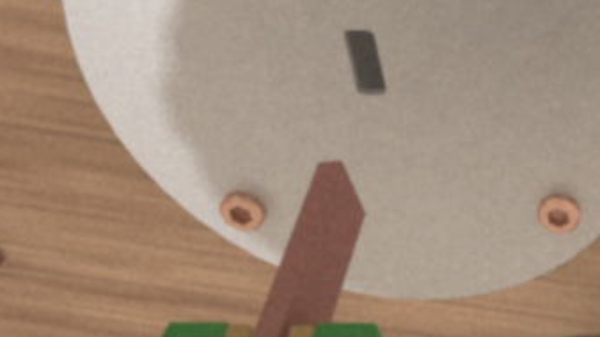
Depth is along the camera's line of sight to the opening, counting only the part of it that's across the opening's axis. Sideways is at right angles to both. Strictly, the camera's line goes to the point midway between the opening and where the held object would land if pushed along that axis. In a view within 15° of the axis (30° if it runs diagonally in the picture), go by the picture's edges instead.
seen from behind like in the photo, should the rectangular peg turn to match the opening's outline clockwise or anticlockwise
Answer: clockwise

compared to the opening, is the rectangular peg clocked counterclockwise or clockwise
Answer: counterclockwise

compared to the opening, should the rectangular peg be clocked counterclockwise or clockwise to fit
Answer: clockwise

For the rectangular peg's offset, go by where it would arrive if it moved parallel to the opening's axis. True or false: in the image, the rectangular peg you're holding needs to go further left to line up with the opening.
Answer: True

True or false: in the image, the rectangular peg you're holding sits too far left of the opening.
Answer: False

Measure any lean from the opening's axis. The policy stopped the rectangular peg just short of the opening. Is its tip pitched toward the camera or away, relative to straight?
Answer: Its tip is pitched toward the camera.

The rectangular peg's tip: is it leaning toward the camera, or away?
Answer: toward

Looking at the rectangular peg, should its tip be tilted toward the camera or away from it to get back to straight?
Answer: away

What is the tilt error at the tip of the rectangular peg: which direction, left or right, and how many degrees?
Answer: Left, 5.7°

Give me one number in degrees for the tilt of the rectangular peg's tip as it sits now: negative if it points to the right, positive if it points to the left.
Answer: +5.7°
